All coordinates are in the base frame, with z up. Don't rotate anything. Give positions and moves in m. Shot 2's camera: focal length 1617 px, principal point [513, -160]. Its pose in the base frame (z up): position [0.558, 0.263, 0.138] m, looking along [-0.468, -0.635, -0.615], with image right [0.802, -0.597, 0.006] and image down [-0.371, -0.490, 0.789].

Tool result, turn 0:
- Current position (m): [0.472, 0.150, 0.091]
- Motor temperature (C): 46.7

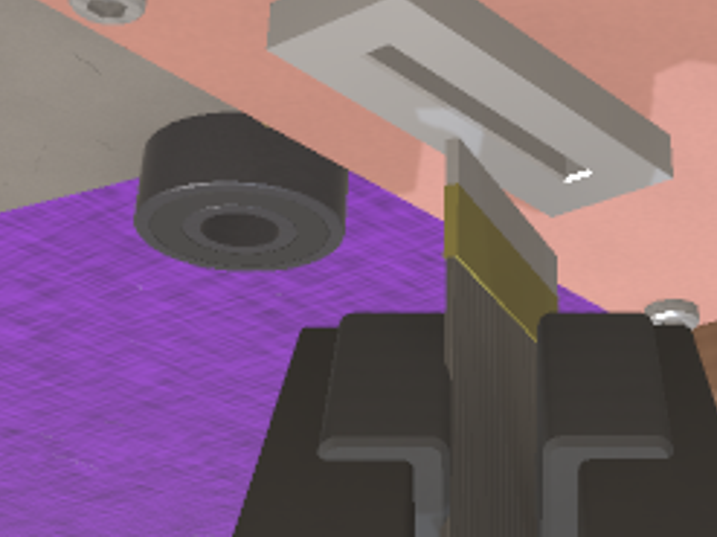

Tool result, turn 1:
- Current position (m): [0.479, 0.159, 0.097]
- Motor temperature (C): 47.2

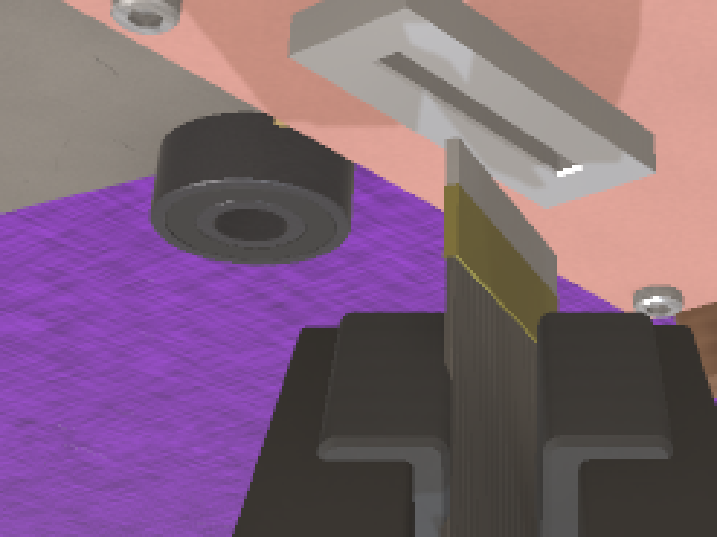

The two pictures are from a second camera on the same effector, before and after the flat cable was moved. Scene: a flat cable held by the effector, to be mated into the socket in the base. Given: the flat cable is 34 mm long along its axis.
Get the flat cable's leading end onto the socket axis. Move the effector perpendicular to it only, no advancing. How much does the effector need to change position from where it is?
[0.000, 0.003, 0.000]

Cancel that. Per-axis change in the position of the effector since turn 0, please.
[0.007, 0.009, 0.006]

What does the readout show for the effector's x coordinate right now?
0.479 m

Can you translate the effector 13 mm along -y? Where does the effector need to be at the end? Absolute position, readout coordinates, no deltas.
[0.479, 0.146, 0.097]

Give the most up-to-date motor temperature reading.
47.2 C
